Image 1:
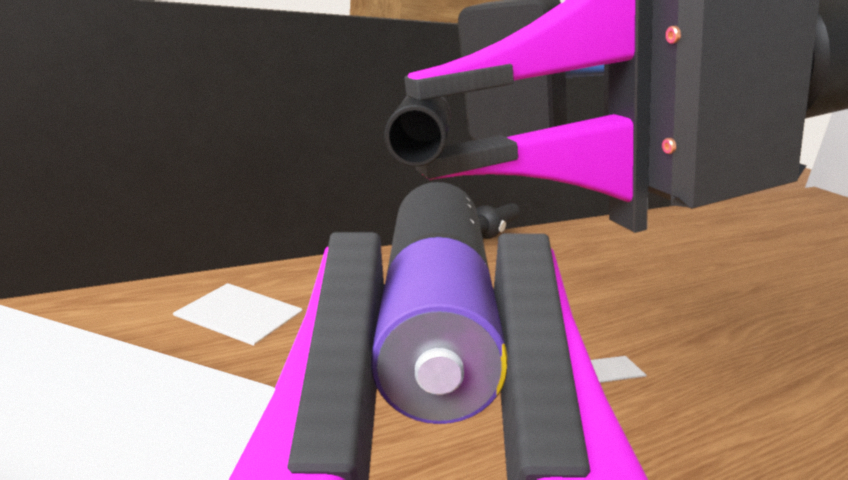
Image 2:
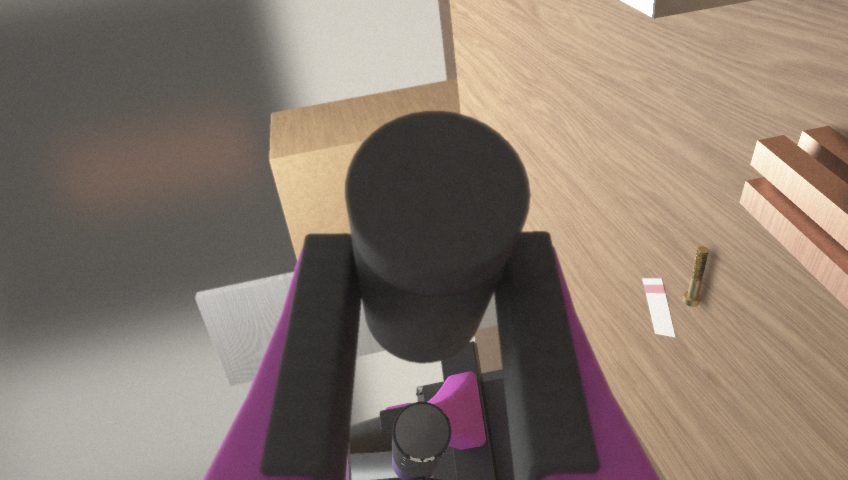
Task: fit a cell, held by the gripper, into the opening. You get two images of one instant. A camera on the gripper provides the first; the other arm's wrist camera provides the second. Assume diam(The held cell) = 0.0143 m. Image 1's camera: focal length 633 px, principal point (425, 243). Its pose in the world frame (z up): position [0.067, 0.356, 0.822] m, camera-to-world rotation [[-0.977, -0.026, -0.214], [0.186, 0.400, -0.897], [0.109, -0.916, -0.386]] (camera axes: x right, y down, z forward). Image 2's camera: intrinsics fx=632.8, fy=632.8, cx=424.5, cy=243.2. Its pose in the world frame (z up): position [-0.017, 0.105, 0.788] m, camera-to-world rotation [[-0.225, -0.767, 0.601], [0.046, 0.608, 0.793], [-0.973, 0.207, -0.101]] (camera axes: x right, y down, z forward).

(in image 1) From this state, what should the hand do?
Tilt the cell's back end 4° left, pivoting on its tip. Shift the cell 10.4 mm left and 1.2 mm up in the image. Then slide it straight in.
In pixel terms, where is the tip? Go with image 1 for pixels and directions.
(437, 220)
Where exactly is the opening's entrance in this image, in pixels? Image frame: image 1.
(415, 136)
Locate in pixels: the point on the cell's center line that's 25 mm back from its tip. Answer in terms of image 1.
(438, 275)
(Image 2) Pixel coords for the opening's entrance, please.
(423, 305)
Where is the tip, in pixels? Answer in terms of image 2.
(422, 430)
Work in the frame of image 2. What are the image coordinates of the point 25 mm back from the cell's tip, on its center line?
(417, 447)
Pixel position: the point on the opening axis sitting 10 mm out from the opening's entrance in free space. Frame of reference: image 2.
(420, 323)
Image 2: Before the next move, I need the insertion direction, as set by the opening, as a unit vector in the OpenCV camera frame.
[0.04, -0.39, -0.92]
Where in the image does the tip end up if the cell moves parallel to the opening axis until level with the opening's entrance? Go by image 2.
(440, 374)
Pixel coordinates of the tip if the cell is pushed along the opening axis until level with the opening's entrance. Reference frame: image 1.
(452, 141)
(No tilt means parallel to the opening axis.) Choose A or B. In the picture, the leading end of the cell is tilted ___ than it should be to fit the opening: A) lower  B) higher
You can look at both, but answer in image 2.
B
